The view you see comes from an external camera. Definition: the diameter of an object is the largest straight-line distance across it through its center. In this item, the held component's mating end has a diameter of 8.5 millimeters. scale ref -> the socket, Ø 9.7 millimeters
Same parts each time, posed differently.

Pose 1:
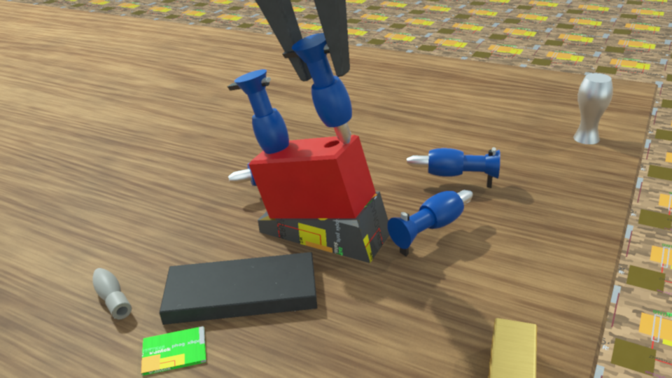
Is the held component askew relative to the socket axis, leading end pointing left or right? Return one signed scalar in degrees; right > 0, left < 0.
2.5
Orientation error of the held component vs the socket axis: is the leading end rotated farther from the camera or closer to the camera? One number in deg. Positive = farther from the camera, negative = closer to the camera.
7.2
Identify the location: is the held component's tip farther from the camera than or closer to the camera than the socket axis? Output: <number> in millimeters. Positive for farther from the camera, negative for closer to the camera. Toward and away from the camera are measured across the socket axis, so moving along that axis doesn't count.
-6.4

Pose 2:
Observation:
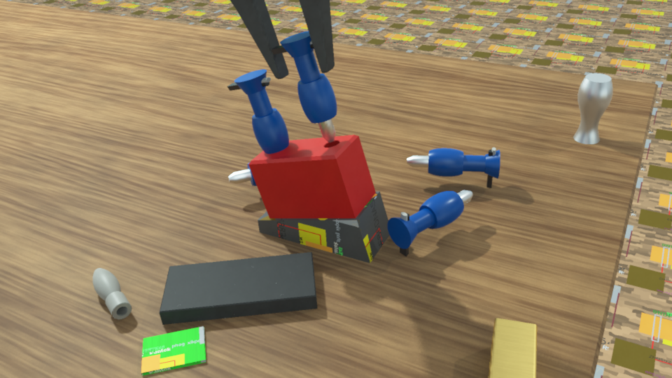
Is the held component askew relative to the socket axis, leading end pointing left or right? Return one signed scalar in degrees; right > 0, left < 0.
0.1
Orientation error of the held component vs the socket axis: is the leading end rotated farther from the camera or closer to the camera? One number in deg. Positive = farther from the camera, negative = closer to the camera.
0.5
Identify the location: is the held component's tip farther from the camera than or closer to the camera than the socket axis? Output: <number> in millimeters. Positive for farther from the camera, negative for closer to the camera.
0.2

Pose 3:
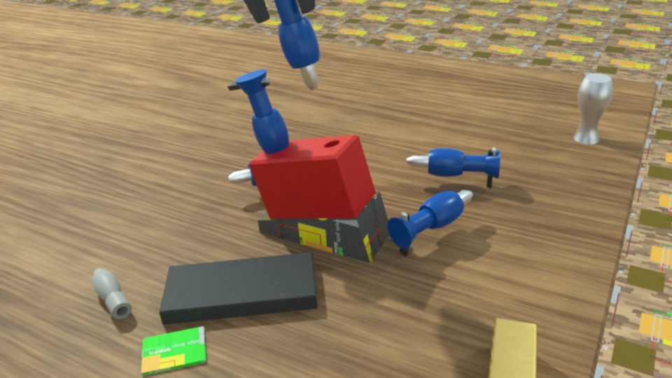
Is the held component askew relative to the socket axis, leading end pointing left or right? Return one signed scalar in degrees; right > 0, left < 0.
0.0
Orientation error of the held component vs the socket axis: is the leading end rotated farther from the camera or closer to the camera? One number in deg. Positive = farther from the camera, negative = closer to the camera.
0.0
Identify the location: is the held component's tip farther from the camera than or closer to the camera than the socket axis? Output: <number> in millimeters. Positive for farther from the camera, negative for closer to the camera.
0.0

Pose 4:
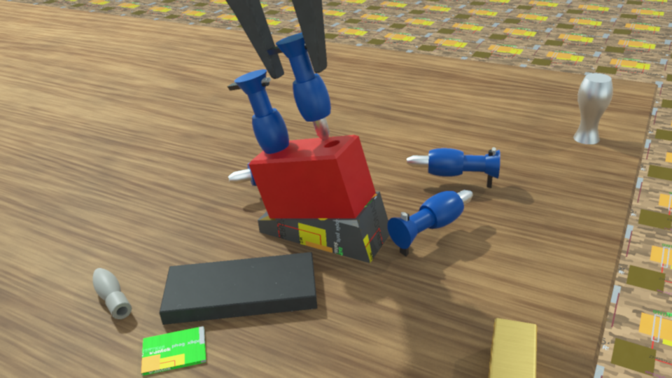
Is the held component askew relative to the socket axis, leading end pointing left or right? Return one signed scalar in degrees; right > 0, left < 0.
0.0
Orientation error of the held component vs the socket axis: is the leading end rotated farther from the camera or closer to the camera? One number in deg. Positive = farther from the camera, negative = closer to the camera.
0.0
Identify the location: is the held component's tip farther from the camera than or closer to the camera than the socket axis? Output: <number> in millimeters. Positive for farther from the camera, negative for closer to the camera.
11.3

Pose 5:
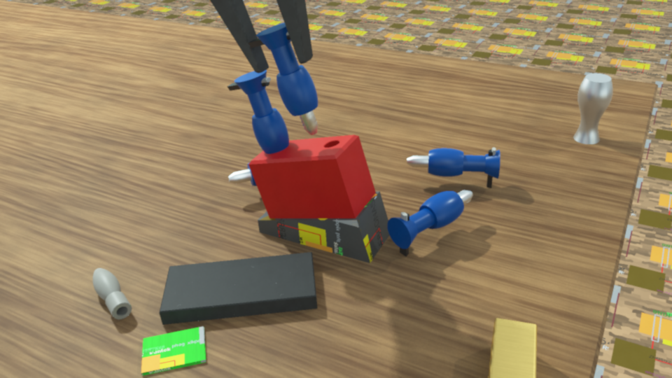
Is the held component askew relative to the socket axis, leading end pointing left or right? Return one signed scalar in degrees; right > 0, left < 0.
2.3
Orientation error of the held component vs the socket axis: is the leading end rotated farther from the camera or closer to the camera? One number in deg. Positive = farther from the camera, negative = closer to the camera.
0.0
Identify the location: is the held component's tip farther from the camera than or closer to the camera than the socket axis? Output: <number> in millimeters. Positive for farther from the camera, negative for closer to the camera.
-1.6
